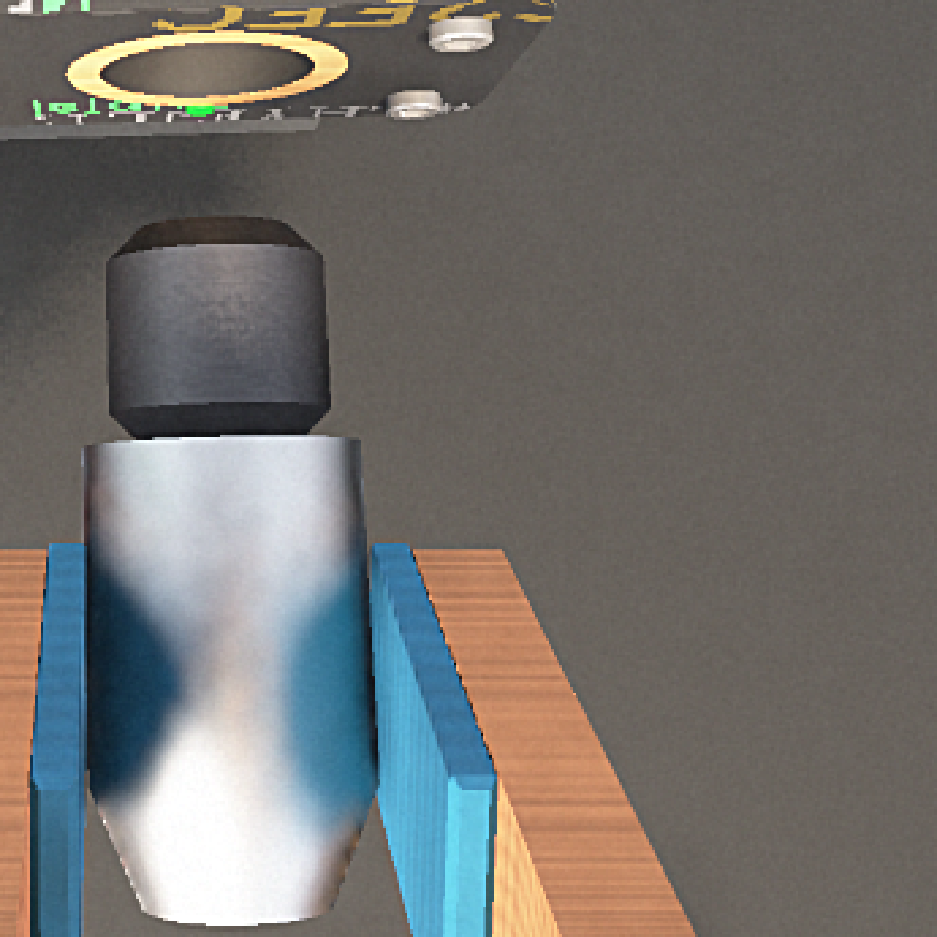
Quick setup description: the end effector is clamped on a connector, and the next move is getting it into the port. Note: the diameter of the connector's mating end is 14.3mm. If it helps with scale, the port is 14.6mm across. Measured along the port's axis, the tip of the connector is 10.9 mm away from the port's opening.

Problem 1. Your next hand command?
It's lined up and straight, so slide it straight in.

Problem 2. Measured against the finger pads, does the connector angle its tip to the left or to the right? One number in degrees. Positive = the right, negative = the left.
-1
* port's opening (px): (207, 71)
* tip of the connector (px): (213, 229)
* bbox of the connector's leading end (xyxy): [138, 216, 288, 242]
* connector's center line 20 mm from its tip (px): (224, 541)
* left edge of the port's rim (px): (100, 75)
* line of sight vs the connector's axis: 80°
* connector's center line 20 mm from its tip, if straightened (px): (226, 541)
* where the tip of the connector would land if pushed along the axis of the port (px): (206, 71)
